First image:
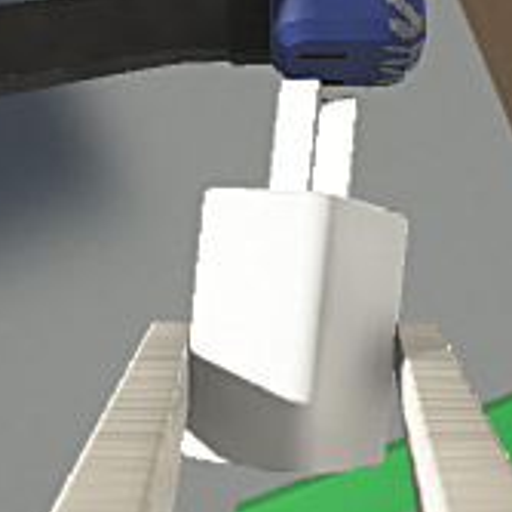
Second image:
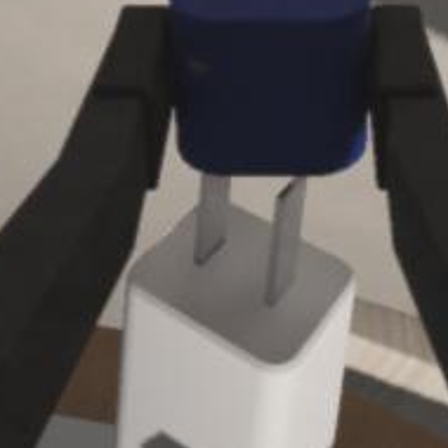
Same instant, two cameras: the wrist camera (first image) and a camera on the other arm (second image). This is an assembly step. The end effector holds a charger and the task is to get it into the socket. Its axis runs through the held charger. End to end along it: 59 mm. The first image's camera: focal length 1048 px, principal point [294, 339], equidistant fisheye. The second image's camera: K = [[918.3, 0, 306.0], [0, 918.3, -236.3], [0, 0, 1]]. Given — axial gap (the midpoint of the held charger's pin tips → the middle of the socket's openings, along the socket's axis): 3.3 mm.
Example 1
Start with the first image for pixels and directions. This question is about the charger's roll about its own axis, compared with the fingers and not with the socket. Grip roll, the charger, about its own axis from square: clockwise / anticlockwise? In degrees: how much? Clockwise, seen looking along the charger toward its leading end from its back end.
Anticlockwise, 31 degrees

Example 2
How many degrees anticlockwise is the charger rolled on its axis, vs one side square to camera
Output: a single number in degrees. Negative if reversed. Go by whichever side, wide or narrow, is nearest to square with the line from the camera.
30

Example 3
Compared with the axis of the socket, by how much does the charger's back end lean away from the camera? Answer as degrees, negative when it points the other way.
6

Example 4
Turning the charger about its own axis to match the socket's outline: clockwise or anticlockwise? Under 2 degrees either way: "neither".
Clockwise

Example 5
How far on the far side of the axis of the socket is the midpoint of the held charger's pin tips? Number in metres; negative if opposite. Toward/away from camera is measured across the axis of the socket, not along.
0.000

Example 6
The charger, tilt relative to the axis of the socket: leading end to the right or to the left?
Right

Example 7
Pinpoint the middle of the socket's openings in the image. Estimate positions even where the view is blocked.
[321, 69]

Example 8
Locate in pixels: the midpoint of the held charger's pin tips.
[322, 89]

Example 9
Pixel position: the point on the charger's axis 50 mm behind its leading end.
[290, 401]

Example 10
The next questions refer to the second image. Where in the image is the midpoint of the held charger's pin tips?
[254, 165]

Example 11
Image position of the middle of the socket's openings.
[255, 147]

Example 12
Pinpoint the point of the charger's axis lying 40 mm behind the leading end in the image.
[230, 390]

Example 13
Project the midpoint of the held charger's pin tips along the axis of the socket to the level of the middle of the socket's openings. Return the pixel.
[254, 147]

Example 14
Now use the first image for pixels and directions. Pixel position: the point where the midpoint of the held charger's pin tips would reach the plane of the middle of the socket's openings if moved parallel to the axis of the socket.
[322, 70]
